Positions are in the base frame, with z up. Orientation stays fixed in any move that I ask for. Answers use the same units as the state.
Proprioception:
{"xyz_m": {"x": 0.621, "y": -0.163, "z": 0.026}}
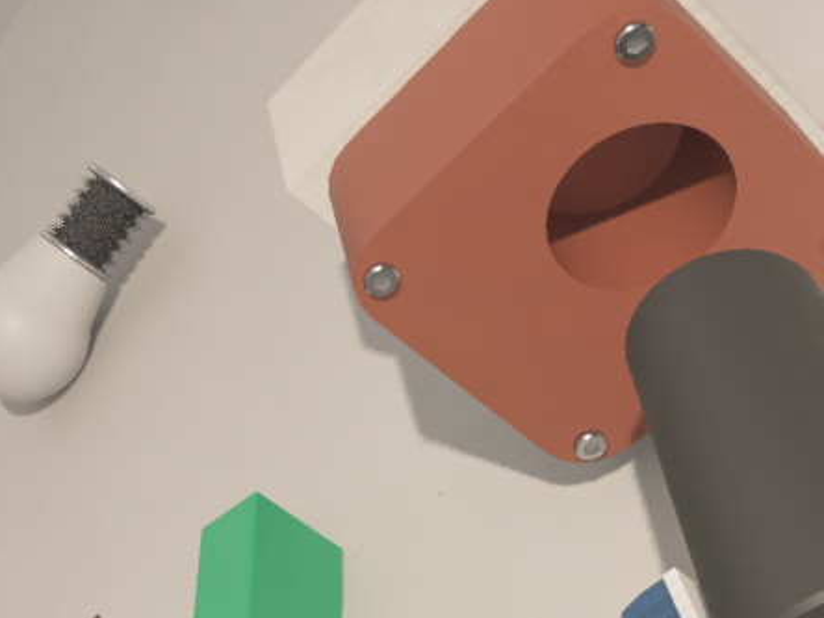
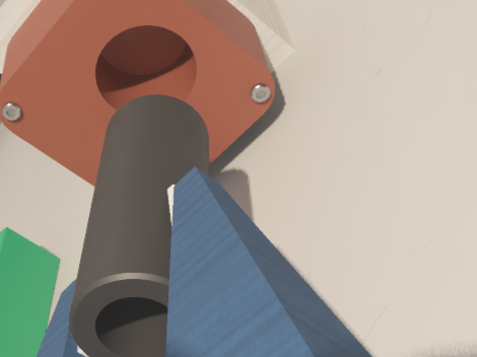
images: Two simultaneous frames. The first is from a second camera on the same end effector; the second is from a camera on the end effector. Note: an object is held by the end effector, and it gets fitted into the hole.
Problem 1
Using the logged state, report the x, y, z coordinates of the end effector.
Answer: {"x": 0.621, "y": -0.163, "z": 0.026}
